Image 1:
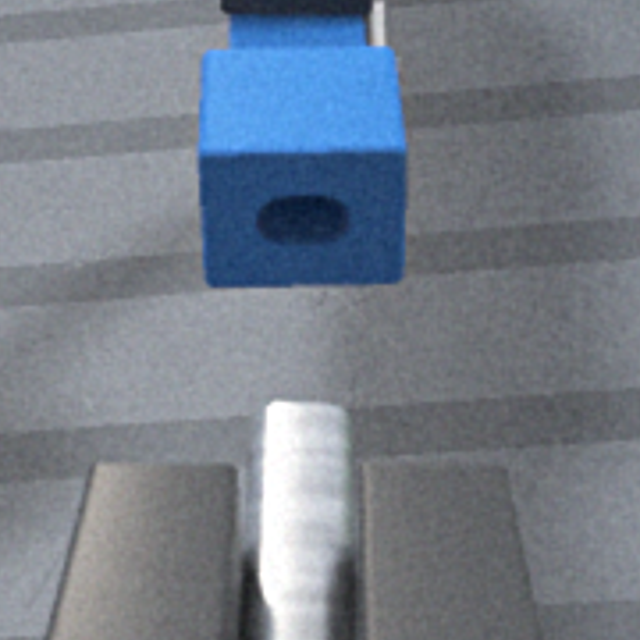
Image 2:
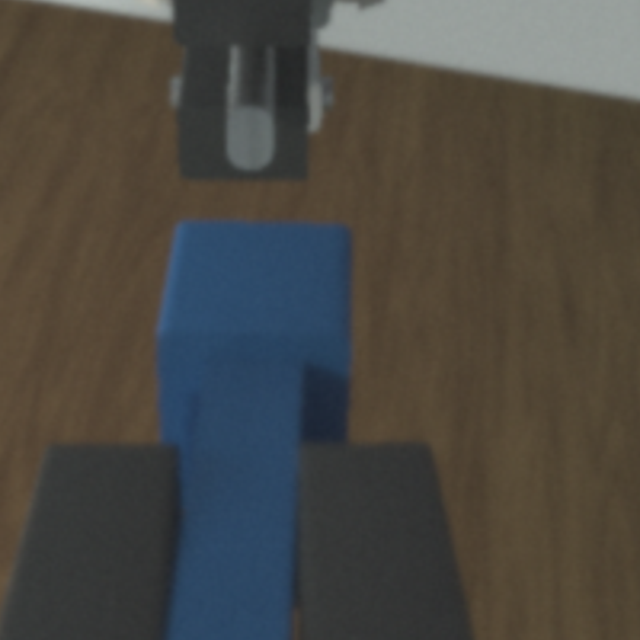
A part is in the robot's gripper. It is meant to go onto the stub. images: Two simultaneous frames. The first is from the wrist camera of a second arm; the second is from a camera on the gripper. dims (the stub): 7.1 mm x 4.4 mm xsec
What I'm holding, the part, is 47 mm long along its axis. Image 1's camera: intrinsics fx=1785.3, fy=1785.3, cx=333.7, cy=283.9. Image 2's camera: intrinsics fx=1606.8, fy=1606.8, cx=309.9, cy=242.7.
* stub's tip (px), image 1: (302, 428)
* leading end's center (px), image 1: (303, 221)
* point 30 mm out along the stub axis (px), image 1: (307, 185)
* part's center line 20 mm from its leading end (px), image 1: (298, 89)
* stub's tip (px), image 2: (250, 138)
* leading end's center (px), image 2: (264, 306)
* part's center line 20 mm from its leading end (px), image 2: (250, 465)
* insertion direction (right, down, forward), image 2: [-0.01, -0.56, 0.83]
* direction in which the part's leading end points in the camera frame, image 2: [0.02, -0.53, 0.85]
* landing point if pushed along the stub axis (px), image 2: (268, 136)
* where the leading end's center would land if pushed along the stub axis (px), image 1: (298, 448)

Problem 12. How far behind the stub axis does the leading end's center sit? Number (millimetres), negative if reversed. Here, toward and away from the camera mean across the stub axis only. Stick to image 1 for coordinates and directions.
1.8

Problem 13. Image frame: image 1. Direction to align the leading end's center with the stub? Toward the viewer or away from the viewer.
toward

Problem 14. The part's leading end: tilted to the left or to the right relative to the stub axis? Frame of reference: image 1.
right

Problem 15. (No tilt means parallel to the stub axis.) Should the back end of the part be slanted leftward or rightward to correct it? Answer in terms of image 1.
It should be slanted rightward.

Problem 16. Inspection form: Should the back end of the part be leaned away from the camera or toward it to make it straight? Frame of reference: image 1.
The back end should be leaned 1.8° away from the camera.

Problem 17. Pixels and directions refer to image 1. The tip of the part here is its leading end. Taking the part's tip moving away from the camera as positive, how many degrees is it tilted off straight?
1.8°

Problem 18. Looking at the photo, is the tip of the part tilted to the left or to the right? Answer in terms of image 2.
To the right.
